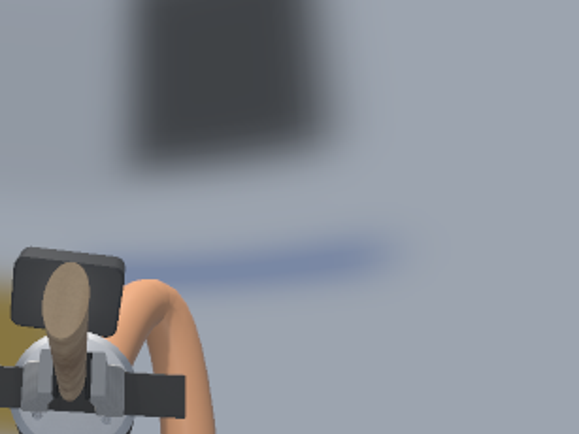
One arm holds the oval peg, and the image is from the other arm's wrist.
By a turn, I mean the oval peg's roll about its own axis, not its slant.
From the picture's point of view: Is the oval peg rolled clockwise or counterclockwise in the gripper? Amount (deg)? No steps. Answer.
7° clockwise

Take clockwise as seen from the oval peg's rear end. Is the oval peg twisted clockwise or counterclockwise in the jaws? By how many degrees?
7° counterclockwise
